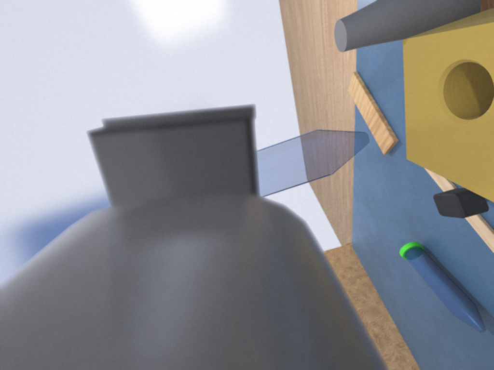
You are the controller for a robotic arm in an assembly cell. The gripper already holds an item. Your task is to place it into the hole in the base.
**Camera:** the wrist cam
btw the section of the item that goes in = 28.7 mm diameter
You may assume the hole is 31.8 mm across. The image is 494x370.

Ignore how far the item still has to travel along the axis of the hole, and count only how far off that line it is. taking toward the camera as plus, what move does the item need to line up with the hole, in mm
+1.8 mm
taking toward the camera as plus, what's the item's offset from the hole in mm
-1.8 mm
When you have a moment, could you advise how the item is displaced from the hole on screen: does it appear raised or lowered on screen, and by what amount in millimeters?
Lowered, 7.6 mm
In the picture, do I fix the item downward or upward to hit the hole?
Fix it upward in the picture.
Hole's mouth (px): [462, 93]
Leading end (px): [366, 137]
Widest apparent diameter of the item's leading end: 12 px
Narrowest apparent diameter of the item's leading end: 5 px
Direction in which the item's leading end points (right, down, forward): [0.94, -0.32, -0.10]
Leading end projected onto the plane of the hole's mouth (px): [463, 107]
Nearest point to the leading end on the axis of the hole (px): [364, 125]
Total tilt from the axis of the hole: 1.3°
